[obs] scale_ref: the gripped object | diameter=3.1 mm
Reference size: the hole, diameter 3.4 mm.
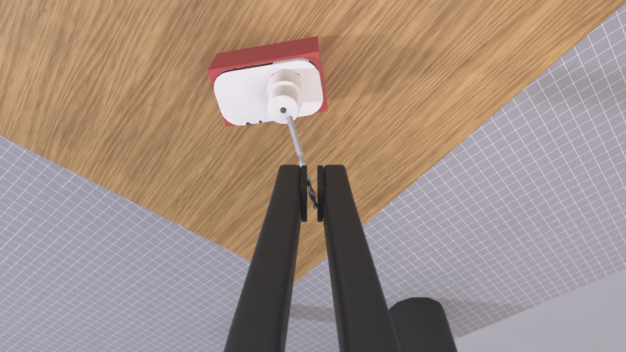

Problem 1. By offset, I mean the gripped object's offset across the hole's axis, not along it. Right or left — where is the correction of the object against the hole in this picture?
Left
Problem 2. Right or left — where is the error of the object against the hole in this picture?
Right
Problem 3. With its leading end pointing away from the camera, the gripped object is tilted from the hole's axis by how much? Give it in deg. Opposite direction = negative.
-24
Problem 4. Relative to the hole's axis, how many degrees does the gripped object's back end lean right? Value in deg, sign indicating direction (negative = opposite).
18
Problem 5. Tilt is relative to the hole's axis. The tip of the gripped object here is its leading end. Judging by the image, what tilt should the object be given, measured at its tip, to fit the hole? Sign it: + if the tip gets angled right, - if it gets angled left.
18°
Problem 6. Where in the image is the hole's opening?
[283, 110]
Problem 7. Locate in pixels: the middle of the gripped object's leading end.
[289, 117]
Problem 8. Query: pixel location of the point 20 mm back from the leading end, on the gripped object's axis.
[299, 151]
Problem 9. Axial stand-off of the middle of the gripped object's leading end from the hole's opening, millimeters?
8 mm
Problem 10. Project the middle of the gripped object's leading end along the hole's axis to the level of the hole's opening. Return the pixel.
[289, 110]
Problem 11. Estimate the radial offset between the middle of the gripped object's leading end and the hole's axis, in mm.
3
